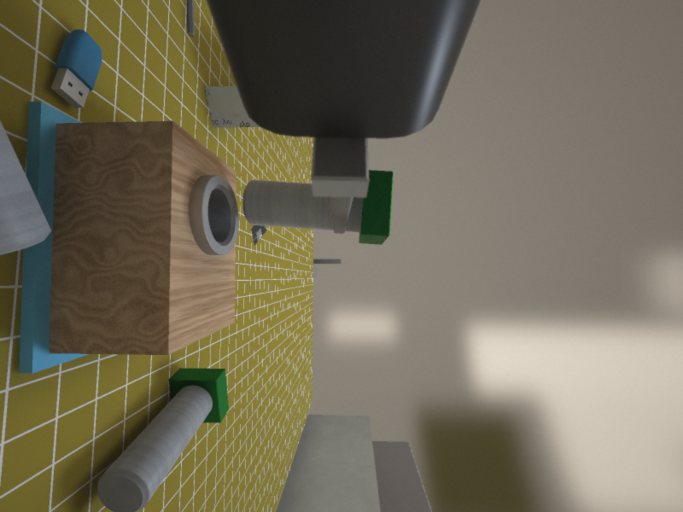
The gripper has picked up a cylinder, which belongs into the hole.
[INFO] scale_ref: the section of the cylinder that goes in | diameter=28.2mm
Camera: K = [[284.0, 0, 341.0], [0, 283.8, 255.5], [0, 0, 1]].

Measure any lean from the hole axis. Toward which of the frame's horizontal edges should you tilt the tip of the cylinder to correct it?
Toward the bottom edge
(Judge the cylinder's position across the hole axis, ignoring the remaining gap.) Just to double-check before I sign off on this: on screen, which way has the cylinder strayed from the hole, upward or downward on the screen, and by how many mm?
Upward, 8 mm
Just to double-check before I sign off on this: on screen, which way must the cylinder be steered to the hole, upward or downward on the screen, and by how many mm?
Downward, 8 mm
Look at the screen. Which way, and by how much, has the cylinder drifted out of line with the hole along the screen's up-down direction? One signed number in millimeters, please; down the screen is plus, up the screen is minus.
-8 mm
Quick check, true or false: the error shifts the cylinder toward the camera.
False
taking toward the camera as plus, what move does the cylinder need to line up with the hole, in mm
+21 mm
